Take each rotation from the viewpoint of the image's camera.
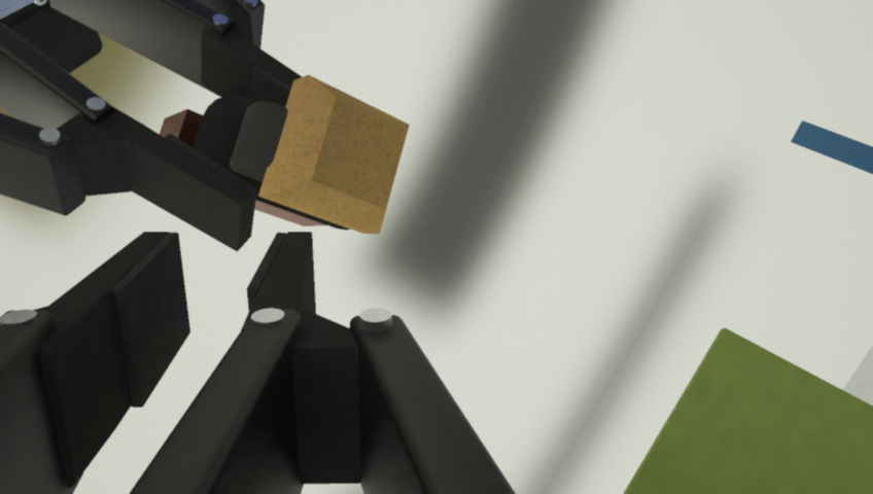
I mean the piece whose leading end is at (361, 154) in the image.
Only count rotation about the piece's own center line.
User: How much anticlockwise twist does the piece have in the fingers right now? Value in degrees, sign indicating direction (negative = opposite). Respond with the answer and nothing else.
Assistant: 32

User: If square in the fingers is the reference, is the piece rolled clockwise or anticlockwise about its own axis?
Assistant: anticlockwise
